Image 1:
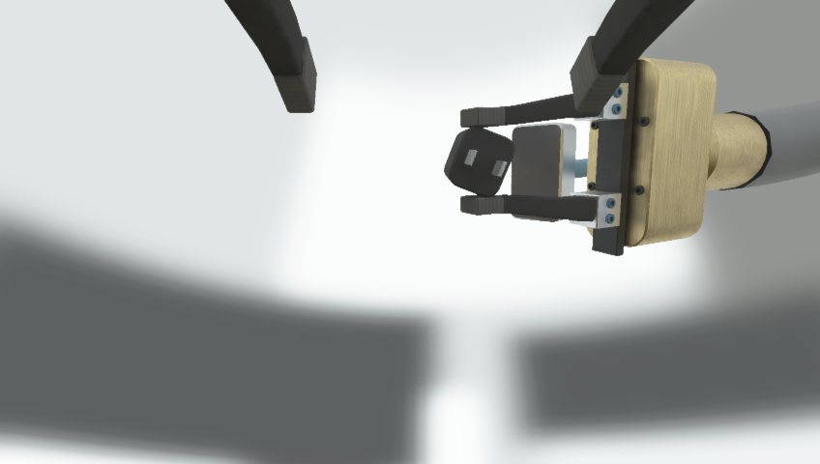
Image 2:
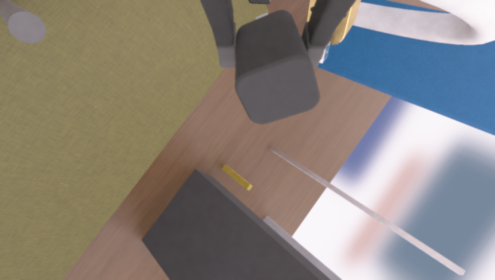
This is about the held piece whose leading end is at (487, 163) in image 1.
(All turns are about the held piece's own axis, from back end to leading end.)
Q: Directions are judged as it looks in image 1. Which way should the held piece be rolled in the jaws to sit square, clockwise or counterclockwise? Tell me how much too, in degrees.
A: Counterclockwise, 22.2 degrees

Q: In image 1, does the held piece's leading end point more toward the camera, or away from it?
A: Toward

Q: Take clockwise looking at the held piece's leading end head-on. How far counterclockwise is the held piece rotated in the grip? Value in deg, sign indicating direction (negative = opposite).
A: -22.2
